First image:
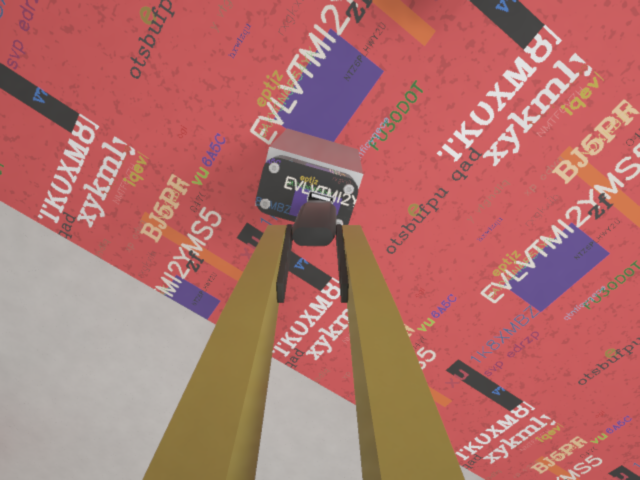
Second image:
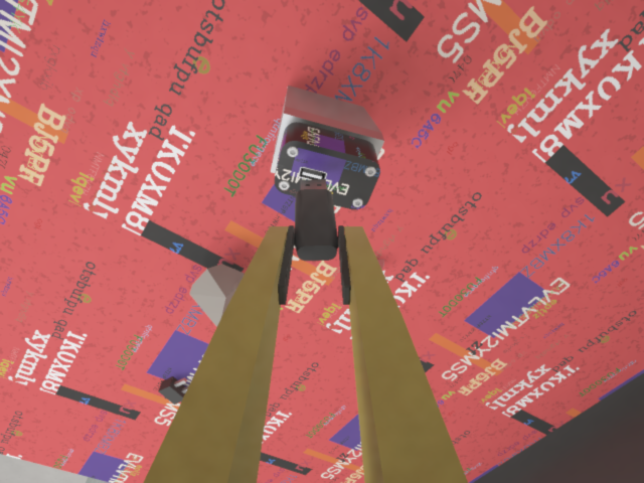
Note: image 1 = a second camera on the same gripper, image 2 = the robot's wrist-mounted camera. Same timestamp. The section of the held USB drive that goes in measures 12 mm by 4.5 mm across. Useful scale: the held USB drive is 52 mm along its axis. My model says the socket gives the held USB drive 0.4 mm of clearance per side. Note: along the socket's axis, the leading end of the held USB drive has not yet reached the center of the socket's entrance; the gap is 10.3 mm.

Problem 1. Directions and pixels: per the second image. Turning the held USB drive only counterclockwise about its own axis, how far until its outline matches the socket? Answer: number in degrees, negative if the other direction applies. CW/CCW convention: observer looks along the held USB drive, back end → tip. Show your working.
Across its tip, its midline runs from [300, 183] to [325, 183]
Matched to the socket, that would run from [300, 180] to [325, 186]
So it's rolled about 16° counterclockwise
So: -16

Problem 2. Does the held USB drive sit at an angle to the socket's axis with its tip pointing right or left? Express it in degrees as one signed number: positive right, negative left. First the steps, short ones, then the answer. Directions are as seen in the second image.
Tip at [313, 183]
50 mm back along its center line: [316, 249]
If it were straight, that would be at [312, 253]
The difference has a component of 4.6 px right
At about 2.73 px/mm, that's 4.6 / 2.73 = 1.7 mm
Its back end leans asin(1.7 / 50) = 2° that way, so its tip points left
So: -2

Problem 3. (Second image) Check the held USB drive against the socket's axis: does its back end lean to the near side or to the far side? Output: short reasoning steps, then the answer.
If it were straight, the held USB drive would be seen about 30° from end-on
It's seen about 28° from end-on
Its back end leans 30 - 28 = 2° to the near side, so its tip points to the far side
So: near side

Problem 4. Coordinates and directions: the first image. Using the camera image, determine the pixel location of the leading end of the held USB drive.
[319, 205]

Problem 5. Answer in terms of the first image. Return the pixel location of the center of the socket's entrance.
[320, 199]

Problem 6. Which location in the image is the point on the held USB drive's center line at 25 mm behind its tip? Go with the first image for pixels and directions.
[316, 217]

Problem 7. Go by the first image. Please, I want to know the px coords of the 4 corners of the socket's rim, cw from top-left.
[309, 191], [333, 197], [331, 207], [307, 200]

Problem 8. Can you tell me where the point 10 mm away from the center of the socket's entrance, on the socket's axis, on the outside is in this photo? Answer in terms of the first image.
[320, 202]

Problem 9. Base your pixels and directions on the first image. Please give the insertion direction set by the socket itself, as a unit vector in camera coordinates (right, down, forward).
[0.01, -0.27, 0.96]

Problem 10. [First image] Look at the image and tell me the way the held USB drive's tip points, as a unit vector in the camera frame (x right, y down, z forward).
[0.05, -0.30, 0.95]

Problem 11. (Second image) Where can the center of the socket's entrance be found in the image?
[312, 174]

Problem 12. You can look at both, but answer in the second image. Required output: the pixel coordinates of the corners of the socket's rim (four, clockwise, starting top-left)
[301, 167], [326, 173], [323, 182], [298, 176]

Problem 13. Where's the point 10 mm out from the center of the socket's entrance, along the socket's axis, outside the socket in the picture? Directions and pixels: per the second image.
[312, 185]

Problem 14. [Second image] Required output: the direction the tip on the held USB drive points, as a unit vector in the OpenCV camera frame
[-0.05, -0.60, 0.80]

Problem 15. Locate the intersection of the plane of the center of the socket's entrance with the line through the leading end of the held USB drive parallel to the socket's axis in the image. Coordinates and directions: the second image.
[313, 172]

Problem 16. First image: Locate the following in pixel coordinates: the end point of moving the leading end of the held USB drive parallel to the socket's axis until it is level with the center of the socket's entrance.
[319, 201]

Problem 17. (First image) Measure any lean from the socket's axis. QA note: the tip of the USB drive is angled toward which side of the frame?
Right

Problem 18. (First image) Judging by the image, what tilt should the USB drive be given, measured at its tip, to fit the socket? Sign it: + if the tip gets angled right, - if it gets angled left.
-2°
